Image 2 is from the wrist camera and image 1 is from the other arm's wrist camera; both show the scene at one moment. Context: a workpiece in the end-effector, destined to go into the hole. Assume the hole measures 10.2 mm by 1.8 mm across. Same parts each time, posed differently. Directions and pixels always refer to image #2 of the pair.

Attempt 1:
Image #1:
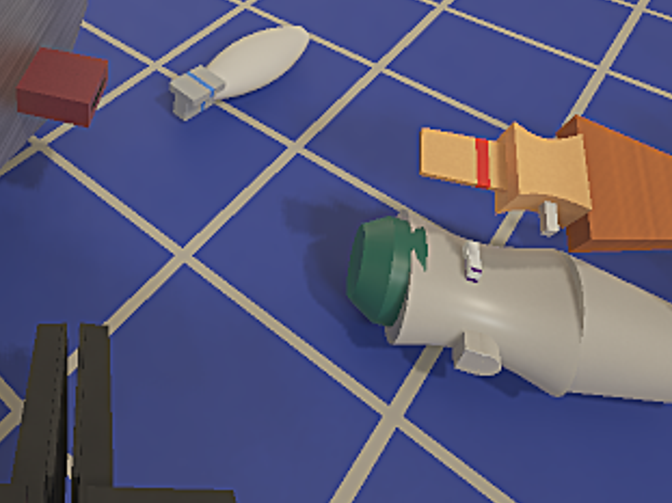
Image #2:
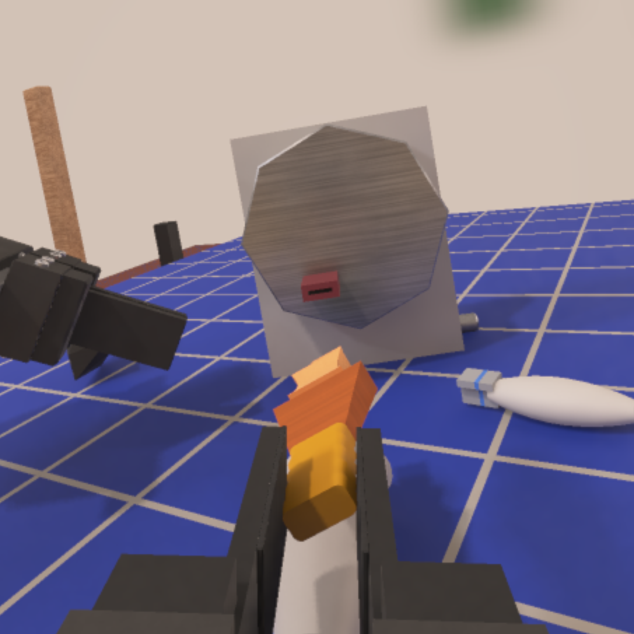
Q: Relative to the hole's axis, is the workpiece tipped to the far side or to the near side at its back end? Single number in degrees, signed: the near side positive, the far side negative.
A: 0
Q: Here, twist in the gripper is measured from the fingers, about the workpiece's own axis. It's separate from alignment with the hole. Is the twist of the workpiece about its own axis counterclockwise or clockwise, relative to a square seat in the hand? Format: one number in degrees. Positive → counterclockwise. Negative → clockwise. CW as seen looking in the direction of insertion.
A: 30
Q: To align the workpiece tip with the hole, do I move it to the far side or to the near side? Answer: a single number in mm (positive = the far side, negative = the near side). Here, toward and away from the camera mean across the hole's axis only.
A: 0
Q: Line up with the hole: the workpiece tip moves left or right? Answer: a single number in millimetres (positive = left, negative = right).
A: 5
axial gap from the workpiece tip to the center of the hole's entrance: 66 mm

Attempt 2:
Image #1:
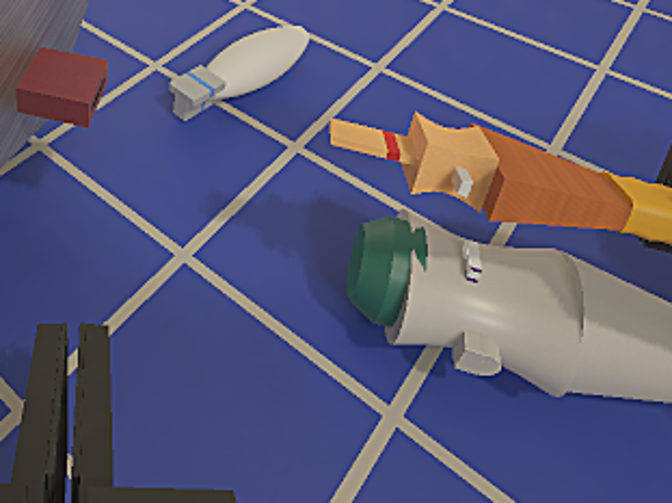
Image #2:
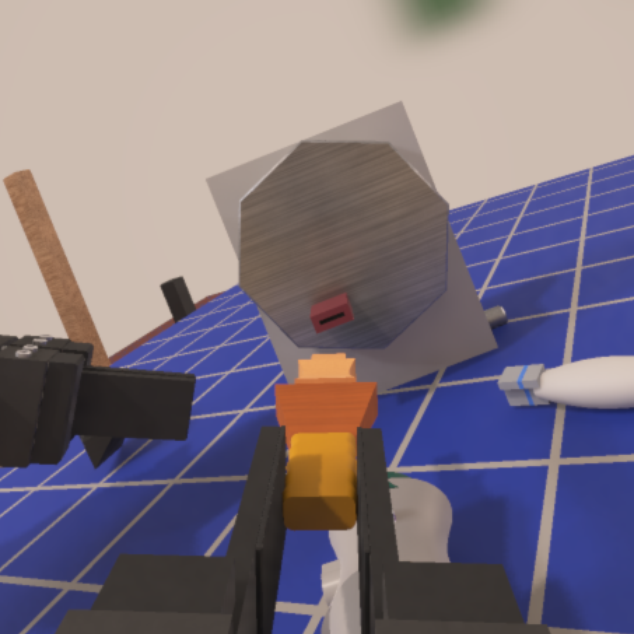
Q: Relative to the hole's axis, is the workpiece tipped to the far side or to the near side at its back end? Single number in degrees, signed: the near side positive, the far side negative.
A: -2
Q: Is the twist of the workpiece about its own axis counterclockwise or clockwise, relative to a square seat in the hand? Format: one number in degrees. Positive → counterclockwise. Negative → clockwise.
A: 2
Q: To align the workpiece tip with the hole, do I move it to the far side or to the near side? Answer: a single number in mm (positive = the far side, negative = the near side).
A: 3
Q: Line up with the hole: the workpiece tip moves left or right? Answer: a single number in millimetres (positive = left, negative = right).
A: -1
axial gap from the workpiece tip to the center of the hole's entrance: 48 mm

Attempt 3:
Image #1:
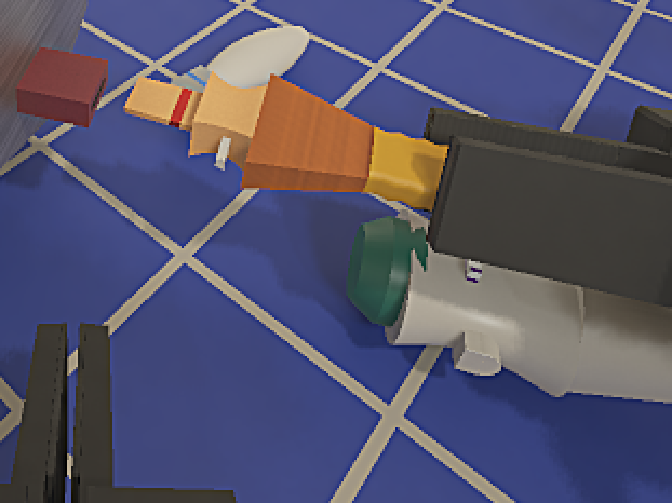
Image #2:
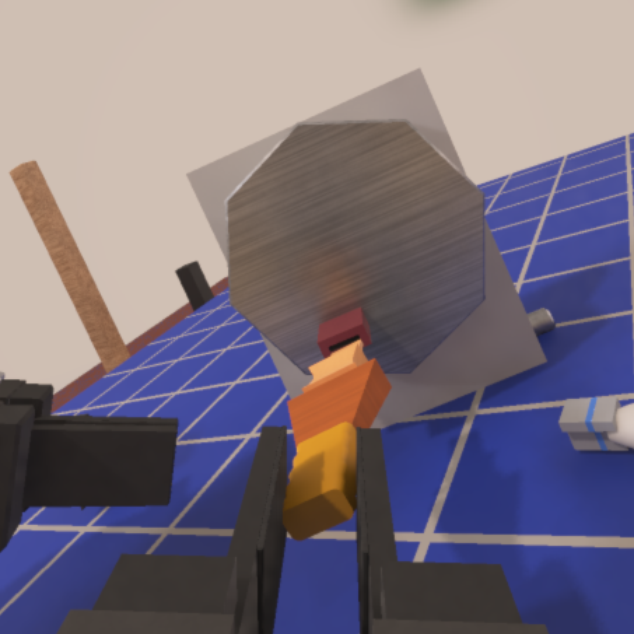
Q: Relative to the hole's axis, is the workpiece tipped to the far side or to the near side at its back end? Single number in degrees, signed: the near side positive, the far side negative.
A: -2
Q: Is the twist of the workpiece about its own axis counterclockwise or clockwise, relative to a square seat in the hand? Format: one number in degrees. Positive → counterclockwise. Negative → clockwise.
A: 30
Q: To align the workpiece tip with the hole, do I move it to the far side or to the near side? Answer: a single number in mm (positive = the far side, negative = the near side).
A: 1
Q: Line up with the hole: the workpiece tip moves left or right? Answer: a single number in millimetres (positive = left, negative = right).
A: 1
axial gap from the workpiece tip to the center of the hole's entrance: 7 mm

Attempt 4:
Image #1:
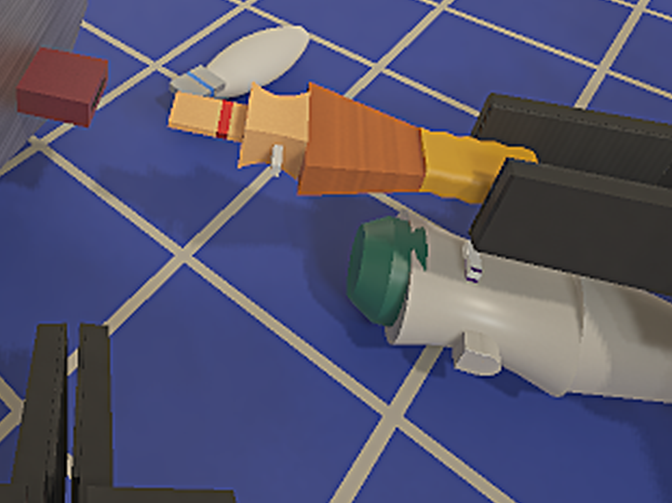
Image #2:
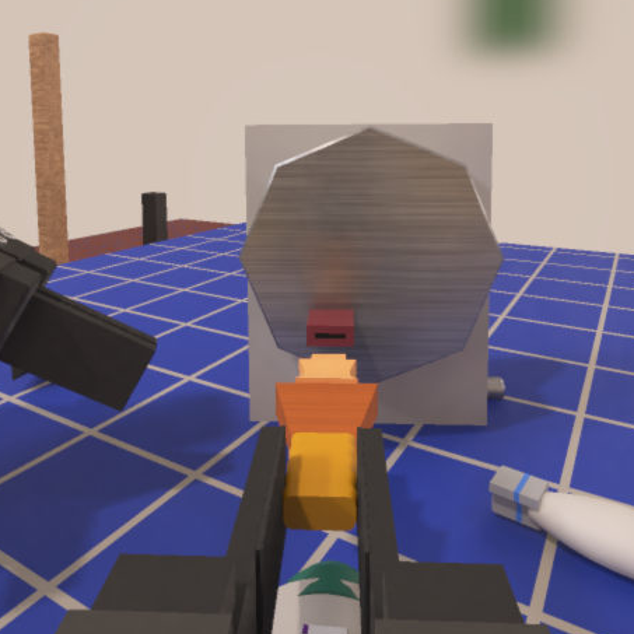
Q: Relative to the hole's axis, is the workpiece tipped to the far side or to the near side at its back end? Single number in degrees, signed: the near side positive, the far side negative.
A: 0
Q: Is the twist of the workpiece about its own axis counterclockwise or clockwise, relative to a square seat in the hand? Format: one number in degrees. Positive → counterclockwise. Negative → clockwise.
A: 0
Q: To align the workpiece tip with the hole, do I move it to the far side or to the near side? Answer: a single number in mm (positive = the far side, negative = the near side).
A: 0
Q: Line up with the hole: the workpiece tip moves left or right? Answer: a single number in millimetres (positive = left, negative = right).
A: 0
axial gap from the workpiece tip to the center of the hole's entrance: 16 mm

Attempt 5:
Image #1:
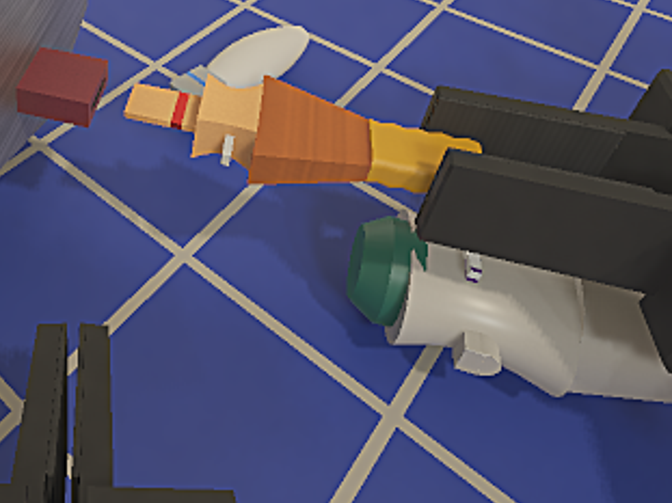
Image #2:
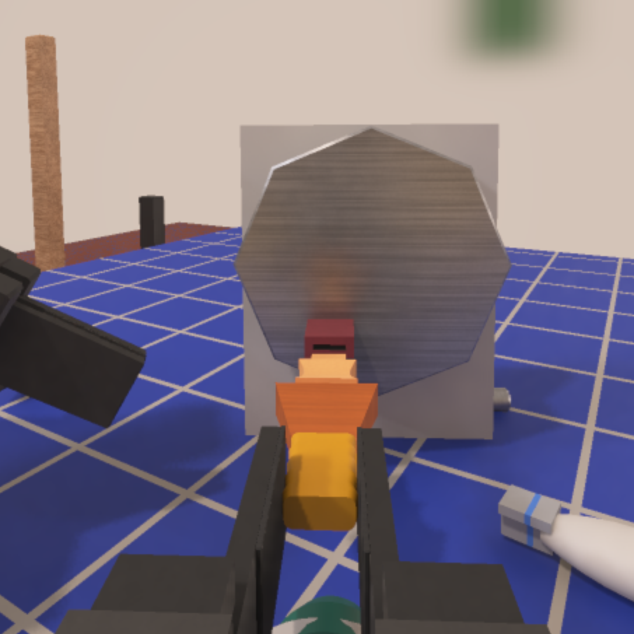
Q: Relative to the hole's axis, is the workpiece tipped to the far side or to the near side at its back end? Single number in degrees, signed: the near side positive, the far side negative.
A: 0
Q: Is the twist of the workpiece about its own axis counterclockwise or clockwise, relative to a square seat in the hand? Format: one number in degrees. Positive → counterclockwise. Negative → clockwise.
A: 0
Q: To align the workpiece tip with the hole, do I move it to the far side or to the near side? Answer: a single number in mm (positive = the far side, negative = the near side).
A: 0
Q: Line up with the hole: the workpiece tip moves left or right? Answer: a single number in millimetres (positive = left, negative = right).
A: 0
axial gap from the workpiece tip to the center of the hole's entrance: 7 mm

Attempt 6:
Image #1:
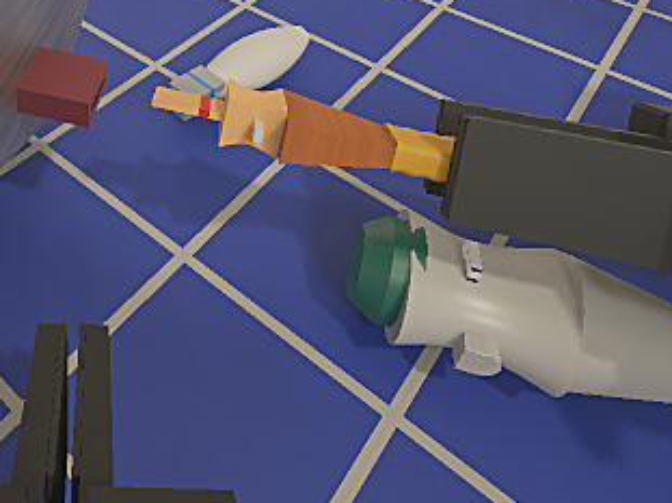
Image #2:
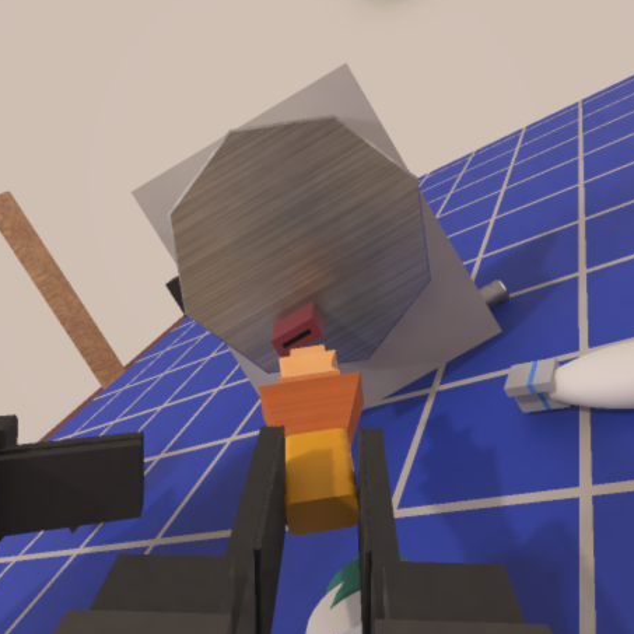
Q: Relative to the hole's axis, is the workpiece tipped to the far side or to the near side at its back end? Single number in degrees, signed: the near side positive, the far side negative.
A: -1
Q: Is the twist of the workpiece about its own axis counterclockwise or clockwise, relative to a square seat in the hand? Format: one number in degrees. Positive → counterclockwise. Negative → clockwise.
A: 7
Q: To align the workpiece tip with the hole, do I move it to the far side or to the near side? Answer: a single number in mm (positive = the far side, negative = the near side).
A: 2
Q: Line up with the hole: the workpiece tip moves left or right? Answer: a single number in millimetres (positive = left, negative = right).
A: 3
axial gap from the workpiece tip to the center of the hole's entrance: 12 mm
